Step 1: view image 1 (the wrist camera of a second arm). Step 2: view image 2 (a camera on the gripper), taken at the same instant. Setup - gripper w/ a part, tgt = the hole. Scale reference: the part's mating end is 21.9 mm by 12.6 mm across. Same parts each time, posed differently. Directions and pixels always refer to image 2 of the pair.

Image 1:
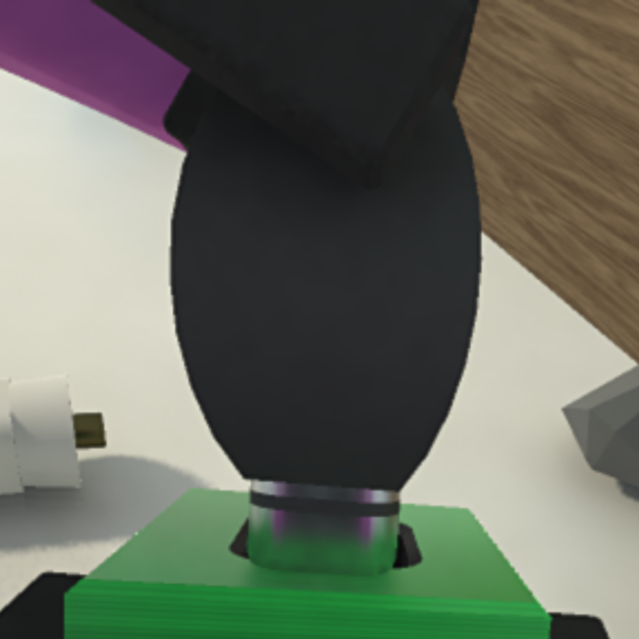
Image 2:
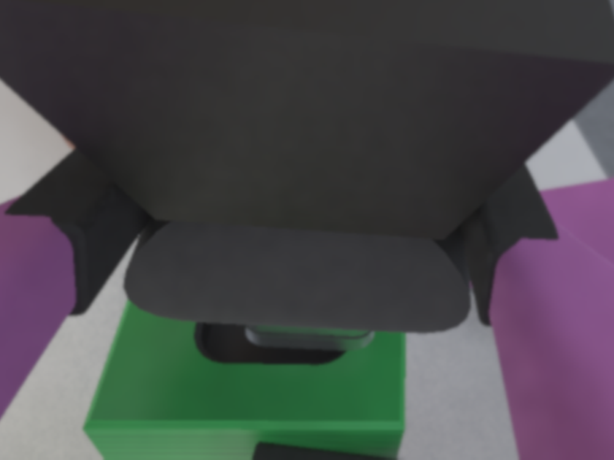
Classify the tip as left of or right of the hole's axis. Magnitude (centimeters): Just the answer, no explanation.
Right, 0.58 cm
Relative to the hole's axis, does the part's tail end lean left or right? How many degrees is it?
0°
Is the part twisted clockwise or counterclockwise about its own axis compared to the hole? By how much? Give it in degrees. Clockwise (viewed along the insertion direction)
Clockwise, 2°
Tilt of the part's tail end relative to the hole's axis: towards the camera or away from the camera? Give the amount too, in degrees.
0°
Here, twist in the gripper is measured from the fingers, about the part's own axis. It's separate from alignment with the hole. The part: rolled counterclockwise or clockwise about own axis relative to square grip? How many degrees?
Clockwise, 2°
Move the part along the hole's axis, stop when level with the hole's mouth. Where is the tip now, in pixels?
[313, 315]
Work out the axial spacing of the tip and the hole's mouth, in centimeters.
0.02 cm

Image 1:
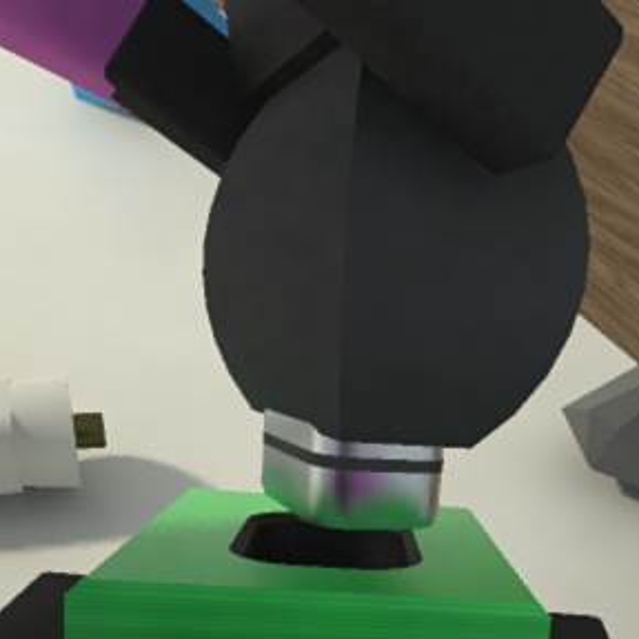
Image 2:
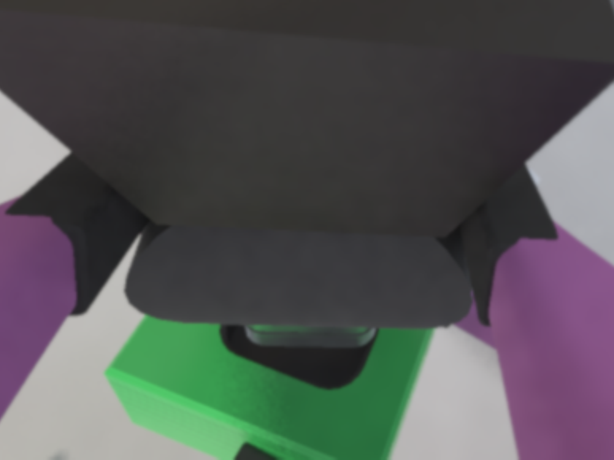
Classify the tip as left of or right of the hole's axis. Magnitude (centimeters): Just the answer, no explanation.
Right, 0.22 cm
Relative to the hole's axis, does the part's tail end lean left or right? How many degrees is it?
0°
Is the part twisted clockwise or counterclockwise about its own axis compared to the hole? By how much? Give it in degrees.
Counterclockwise, 20°
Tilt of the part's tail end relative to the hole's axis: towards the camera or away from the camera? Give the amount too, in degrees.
0°
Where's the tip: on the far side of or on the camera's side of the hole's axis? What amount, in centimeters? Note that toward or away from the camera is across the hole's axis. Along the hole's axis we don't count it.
Far side, 0.03 cm
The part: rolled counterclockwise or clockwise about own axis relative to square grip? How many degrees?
0°
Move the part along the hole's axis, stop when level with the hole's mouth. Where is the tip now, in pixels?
[313, 321]
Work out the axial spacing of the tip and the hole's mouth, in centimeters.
0.34 cm
